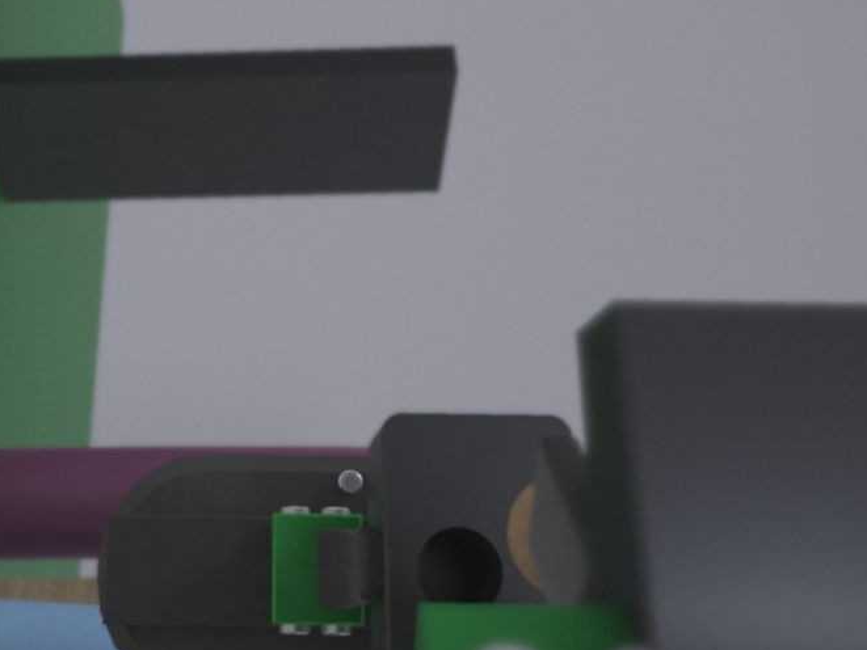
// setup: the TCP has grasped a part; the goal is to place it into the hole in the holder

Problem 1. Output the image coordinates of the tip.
(569, 536)
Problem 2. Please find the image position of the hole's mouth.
(460, 571)
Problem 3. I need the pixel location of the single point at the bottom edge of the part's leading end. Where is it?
(575, 601)
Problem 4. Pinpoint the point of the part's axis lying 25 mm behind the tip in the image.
(640, 518)
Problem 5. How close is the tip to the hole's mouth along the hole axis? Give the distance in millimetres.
Hard to tell when looking along the axis: probably 63 to 84 mm. A look from the side would help.
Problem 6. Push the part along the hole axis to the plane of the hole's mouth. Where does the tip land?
(465, 562)
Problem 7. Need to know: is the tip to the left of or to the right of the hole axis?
right
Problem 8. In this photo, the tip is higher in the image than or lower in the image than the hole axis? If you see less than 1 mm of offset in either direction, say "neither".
higher
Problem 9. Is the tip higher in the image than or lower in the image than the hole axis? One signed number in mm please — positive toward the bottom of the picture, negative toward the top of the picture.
-1.3
